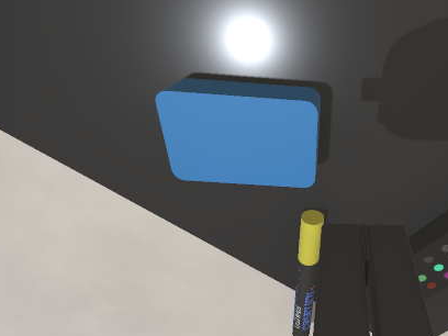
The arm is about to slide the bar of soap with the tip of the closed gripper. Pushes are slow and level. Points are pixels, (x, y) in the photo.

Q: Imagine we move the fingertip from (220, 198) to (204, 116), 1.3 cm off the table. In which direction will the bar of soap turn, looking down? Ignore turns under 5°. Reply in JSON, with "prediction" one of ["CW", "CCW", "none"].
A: {"prediction": "CW"}

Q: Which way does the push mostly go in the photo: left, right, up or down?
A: up
